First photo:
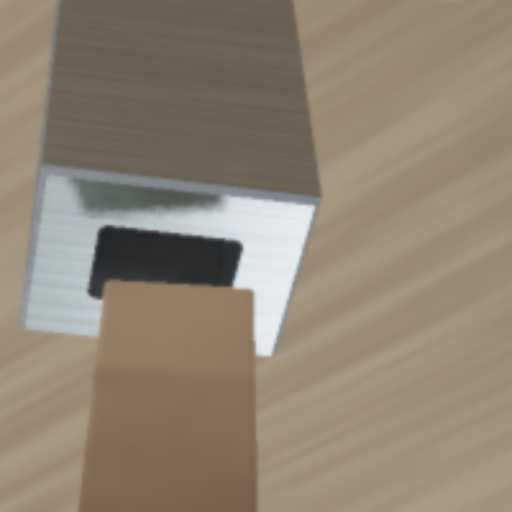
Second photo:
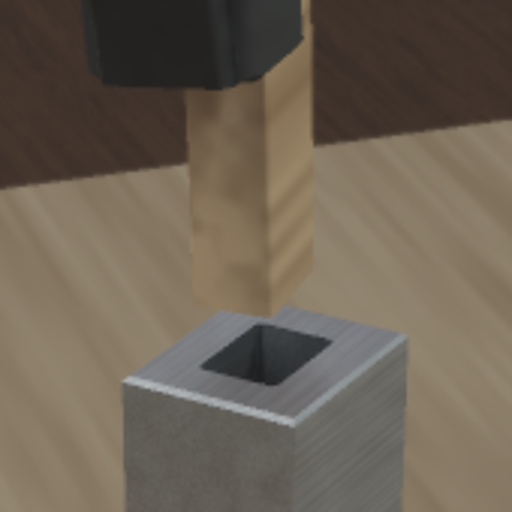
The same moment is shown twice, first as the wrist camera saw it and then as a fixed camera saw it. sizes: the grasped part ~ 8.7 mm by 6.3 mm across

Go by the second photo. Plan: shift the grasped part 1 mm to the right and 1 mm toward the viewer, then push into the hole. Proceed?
Not yet. Tilt the grasped part's back end 3° away from the viewer, pivoting on its tip. Turn it 8° clockwise, as seen from its back end. Then make that move, and push it straight in.
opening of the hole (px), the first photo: (164, 269)
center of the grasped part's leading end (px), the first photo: (178, 321)
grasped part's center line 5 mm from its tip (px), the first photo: (174, 396)
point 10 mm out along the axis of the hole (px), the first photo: (164, 414)
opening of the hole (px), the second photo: (266, 354)
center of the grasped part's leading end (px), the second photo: (254, 285)
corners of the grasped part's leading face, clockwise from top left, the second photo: (237, 254), (316, 266), (272, 318), (191, 306)
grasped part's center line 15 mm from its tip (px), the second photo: (249, 93)
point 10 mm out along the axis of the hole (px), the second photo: (267, 227)
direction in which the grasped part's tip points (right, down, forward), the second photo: [0.07, 0.79, 0.61]
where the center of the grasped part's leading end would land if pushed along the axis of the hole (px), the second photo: (254, 346)
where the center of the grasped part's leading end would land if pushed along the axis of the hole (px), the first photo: (177, 255)

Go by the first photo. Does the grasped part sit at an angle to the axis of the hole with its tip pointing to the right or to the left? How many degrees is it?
right, 3°
